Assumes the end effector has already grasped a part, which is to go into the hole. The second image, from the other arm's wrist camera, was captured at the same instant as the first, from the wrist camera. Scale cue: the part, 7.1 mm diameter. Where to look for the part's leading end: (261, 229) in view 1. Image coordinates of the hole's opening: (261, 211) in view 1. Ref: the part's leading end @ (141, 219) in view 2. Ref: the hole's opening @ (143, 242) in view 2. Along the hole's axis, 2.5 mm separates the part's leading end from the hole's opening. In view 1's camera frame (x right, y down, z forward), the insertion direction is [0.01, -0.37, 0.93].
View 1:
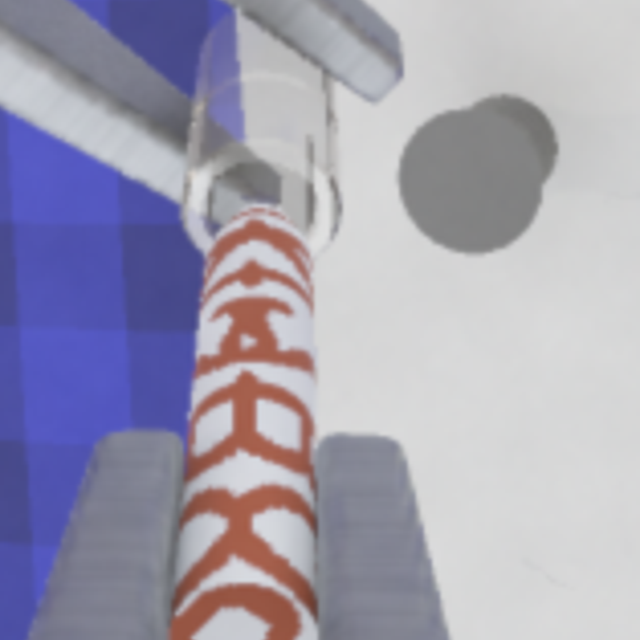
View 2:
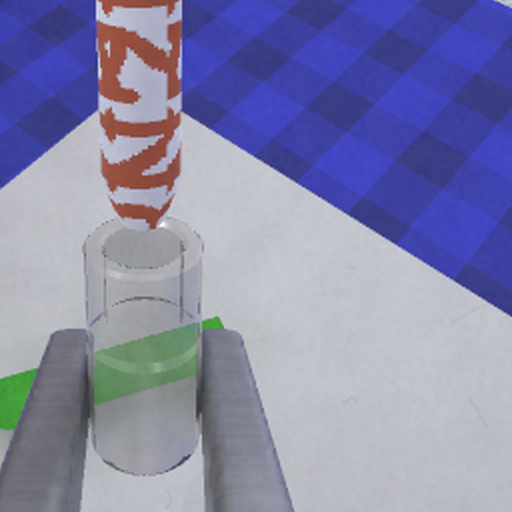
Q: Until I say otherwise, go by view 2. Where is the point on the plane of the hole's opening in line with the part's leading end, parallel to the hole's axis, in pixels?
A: (141, 242)

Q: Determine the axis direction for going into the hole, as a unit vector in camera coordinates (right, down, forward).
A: [0.00, 0.93, 0.36]

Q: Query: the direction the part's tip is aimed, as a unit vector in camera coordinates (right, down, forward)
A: [0.00, 0.93, 0.36]

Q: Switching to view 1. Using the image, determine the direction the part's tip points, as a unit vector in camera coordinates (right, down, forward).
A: [0.01, -0.37, 0.93]

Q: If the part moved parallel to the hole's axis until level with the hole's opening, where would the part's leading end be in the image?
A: (261, 210)

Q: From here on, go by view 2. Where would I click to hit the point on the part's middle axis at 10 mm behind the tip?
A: (140, 119)

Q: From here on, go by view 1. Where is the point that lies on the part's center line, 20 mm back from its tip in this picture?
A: (252, 420)

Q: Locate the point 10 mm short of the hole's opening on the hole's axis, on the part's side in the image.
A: (257, 294)

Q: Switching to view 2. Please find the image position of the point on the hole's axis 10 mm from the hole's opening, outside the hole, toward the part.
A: (142, 145)
